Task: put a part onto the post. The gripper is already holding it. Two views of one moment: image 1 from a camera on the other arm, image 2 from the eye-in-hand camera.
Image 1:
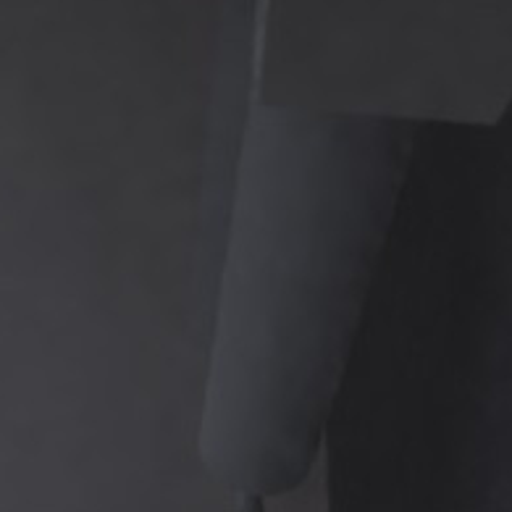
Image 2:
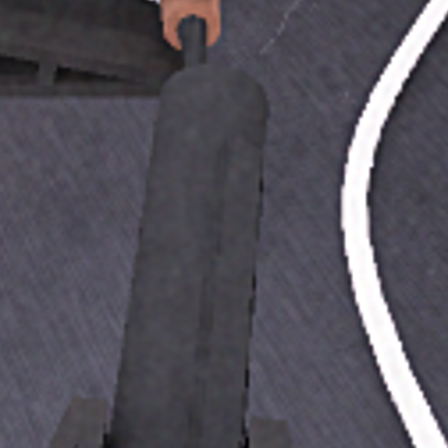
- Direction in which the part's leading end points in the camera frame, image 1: [-0.13, 0.60, 0.79]
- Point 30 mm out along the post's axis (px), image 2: (224, 308)
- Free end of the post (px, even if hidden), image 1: (251, 484)
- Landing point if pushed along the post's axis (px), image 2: (211, 83)
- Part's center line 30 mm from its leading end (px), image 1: (321, 165)
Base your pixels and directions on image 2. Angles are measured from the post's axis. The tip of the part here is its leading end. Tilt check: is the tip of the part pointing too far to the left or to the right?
right
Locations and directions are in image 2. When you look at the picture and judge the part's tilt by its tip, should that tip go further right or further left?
The tip should go further left.
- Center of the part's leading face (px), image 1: (256, 450)
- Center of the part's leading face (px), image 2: (213, 103)
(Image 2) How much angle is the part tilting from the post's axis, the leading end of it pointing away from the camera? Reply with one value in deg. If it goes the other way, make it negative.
-4
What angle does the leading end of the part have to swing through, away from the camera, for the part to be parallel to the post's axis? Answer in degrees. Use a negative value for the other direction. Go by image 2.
+4
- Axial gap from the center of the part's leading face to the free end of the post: 3.0 mm
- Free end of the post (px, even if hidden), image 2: (198, 79)
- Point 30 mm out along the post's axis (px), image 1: (263, 179)
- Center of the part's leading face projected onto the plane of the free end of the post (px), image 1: (255, 473)
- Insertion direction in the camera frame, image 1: [-0.02, 0.72, 0.70]
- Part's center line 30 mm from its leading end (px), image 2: (185, 359)
